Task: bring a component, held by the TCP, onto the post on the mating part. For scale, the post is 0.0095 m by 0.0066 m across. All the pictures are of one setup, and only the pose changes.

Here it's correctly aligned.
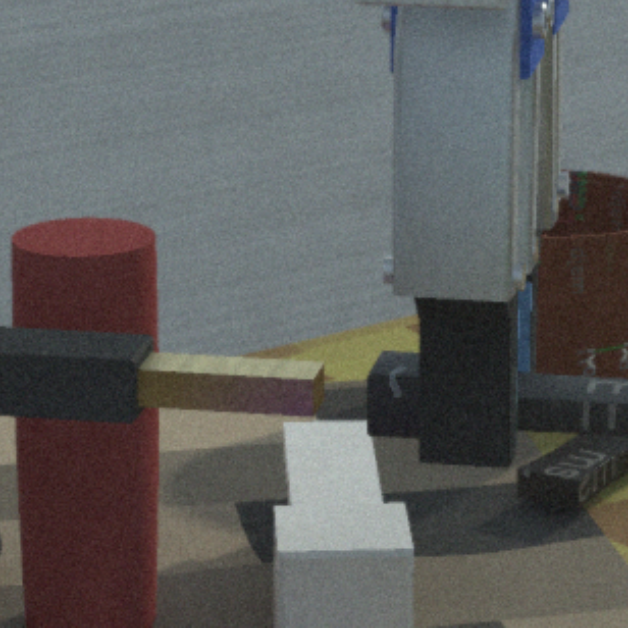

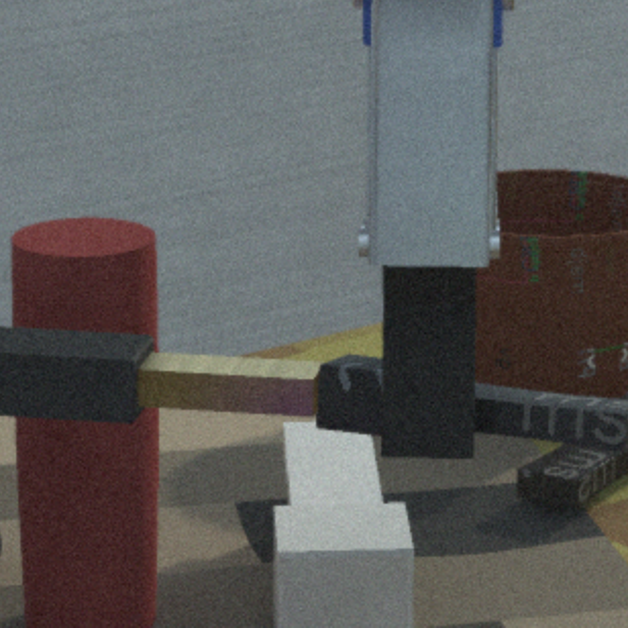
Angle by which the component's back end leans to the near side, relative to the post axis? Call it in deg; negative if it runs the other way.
+10

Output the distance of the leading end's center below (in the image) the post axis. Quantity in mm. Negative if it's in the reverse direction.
+0.1

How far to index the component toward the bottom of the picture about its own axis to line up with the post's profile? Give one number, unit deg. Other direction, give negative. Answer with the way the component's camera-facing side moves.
+9

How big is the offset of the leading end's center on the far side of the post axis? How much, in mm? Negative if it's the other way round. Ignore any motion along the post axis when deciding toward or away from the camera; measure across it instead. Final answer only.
-0.1
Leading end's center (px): x=332, y=390
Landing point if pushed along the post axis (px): x=318, y=390
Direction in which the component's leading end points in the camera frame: [-0.95, -0.08, 0.31]

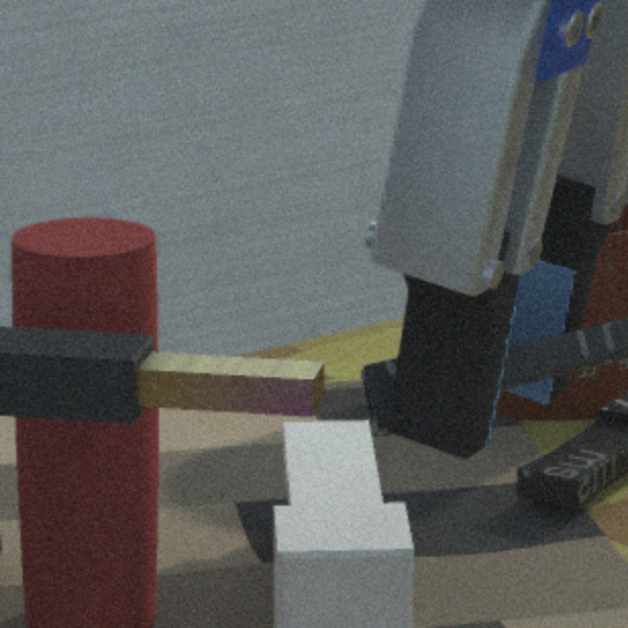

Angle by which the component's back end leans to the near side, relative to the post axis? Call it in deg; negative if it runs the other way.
-13

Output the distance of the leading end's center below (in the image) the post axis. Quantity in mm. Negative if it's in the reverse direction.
+1.4

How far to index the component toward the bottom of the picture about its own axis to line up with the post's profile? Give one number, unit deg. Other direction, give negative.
+22

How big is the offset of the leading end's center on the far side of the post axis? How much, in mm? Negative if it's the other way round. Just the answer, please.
-3.6
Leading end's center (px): x=368, y=401
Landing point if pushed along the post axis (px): x=314, y=397
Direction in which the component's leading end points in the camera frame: [-0.97, 0.22, -0.11]

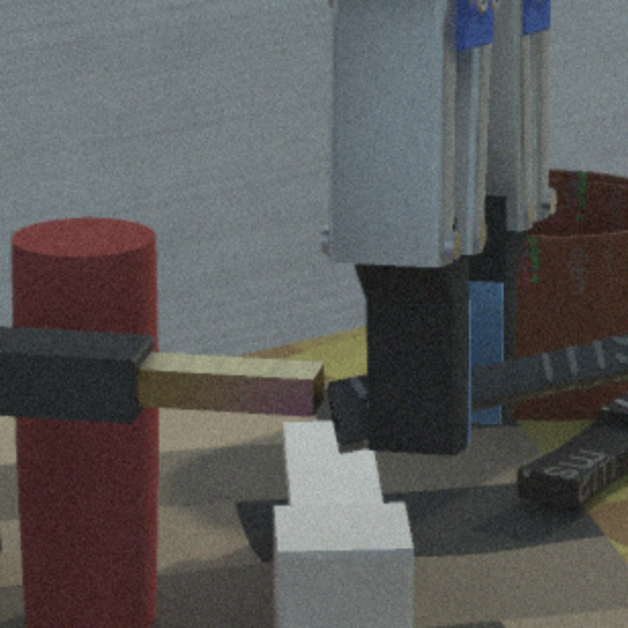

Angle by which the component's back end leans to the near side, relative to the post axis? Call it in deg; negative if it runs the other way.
-14

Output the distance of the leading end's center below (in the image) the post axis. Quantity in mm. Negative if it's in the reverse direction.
+4.7

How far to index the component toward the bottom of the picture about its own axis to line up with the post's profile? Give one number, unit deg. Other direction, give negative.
+26
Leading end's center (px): x=333, y=418
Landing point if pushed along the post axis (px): x=317, y=417
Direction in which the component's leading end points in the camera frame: [-0.97, 0.19, -0.12]

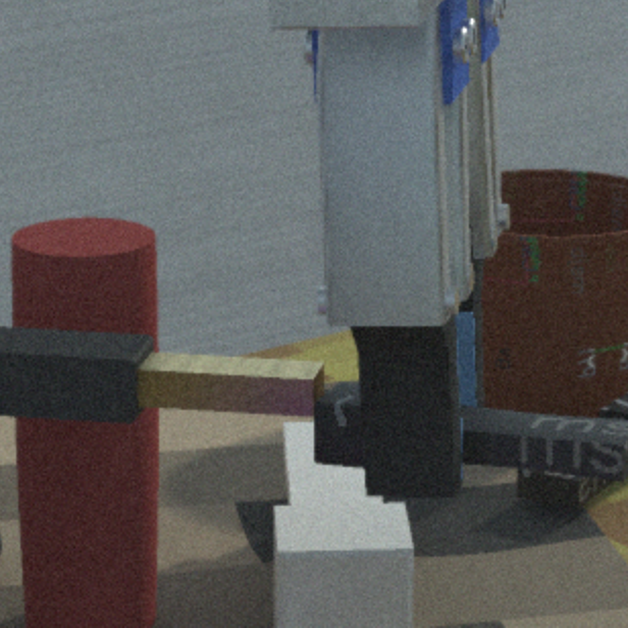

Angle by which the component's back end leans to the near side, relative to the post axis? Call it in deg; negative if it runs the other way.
+8

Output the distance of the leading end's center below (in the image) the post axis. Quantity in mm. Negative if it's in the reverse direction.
+5.3

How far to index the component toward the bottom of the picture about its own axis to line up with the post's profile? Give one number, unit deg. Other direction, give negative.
+2

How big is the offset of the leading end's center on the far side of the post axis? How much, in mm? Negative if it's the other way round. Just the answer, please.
+3.3
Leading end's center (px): x=326, y=421
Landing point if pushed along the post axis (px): x=320, y=421
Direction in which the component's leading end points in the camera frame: [-0.96, -0.06, 0.28]

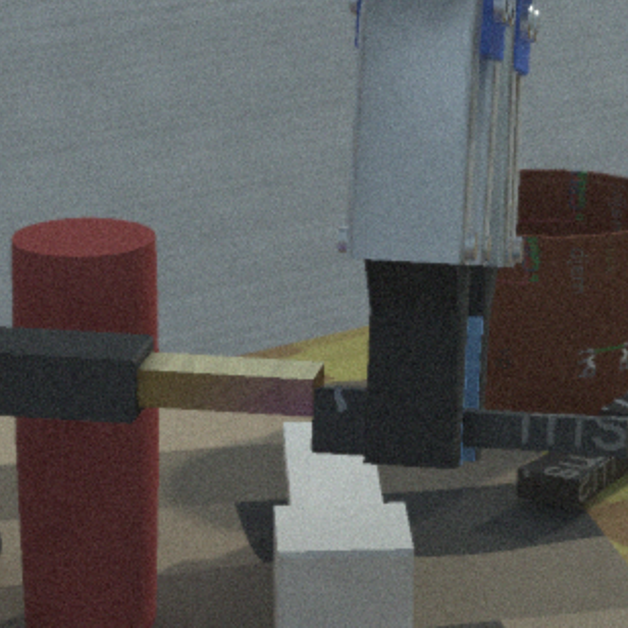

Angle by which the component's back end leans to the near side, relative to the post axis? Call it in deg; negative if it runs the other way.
+7

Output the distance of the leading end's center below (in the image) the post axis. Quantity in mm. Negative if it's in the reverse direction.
+4.8

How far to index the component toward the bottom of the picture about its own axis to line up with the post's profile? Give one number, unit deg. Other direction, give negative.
+17

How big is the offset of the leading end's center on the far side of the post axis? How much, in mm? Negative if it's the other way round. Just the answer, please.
+1.7
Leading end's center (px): x=324, y=418
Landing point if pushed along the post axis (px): x=318, y=418
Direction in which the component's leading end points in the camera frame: [-0.97, -0.03, 0.25]

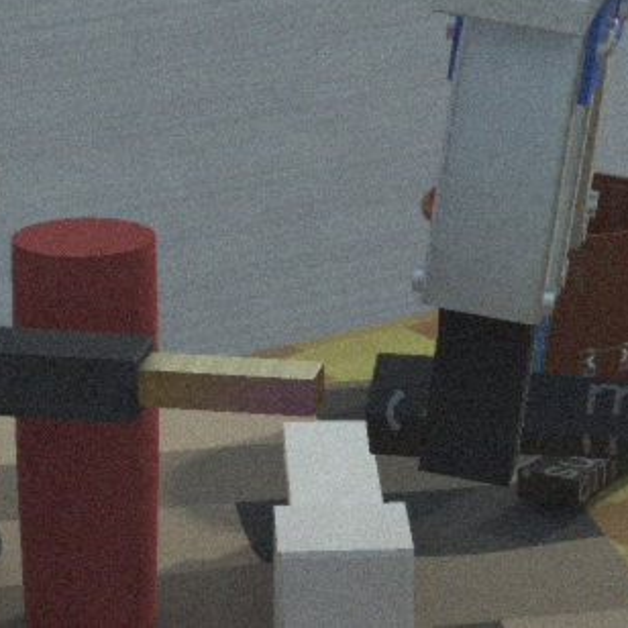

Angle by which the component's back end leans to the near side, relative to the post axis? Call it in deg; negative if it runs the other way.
0

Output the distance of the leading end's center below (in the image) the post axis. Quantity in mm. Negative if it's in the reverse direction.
+1.7

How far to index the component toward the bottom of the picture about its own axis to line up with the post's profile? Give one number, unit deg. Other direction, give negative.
-30

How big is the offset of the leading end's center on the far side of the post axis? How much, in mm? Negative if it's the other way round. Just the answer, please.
-4.2
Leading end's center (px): x=373, y=403
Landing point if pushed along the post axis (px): x=313, y=399
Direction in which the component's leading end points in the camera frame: [-0.99, -0.05, 0.14]

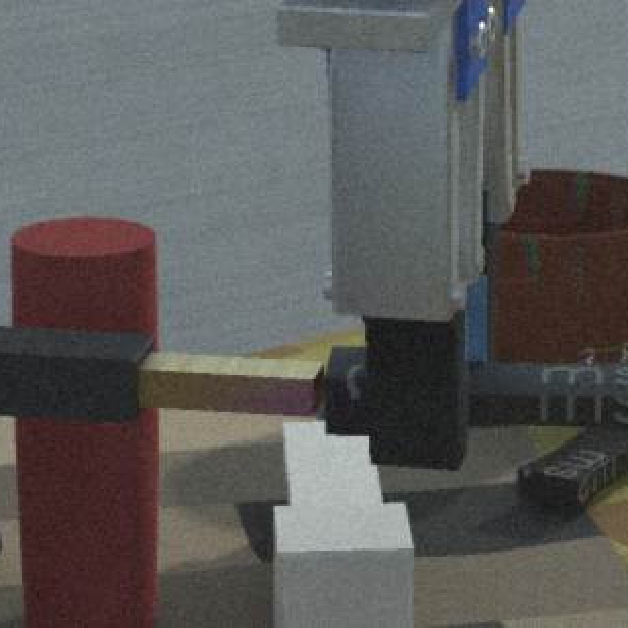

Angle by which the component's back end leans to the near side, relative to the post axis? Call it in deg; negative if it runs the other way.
-5

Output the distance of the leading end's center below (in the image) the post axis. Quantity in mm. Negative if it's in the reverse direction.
0.0

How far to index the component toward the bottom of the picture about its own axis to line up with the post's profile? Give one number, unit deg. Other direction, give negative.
-6

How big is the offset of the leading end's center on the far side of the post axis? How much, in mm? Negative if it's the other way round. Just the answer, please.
0.0
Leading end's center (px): x=328, y=390
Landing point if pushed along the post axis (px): x=318, y=389
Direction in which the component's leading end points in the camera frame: [-1.00, -0.02, 0.05]
